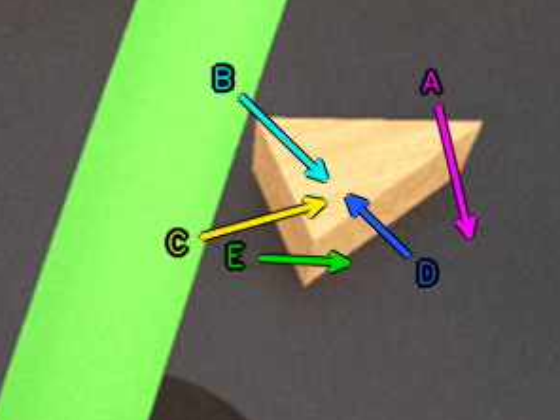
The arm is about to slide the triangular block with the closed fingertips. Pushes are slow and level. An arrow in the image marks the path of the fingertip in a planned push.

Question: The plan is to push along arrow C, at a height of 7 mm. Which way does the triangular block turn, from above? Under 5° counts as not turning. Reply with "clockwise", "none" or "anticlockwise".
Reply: none
